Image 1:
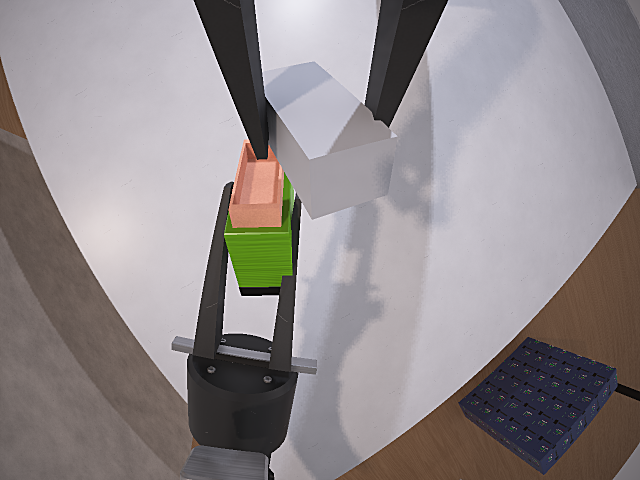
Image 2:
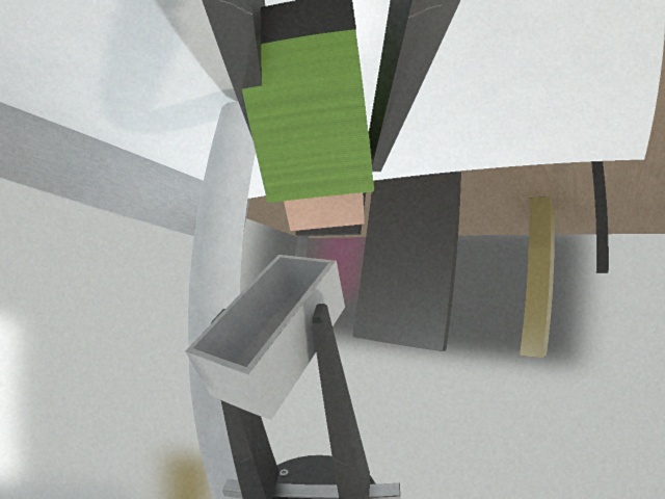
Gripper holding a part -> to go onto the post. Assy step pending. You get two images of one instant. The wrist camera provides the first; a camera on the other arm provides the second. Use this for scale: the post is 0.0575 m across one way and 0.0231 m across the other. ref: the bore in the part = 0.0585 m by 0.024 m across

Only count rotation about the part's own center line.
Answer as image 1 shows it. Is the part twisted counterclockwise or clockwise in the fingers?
counterclockwise
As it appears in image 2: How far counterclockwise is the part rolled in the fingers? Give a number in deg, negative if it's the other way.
-22
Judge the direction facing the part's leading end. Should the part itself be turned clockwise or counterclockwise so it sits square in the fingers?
counterclockwise
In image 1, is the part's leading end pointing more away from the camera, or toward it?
away
